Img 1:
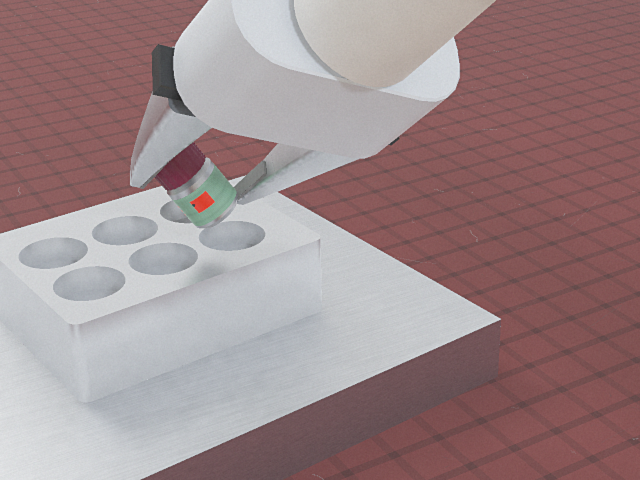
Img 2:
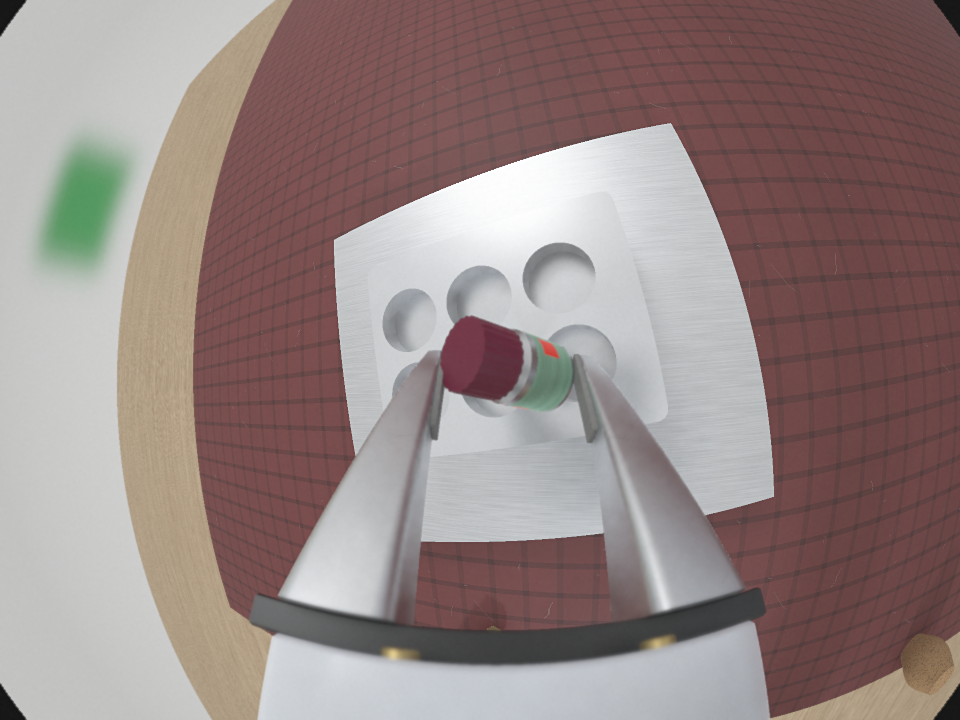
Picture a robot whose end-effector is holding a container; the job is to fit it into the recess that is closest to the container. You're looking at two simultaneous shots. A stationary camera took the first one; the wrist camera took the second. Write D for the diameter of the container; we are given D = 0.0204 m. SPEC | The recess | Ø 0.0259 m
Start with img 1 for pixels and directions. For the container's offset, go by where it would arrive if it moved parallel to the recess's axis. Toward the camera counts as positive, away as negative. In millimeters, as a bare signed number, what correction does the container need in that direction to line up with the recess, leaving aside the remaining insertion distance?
-7.2
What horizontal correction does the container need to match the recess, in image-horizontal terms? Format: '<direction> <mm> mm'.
right 4.2 mm
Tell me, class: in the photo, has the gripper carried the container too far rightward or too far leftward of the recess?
It has carried it too far leftward.
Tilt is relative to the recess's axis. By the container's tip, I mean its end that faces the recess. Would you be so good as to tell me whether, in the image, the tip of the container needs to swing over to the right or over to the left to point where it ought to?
It needs to swing 34° over to the left.
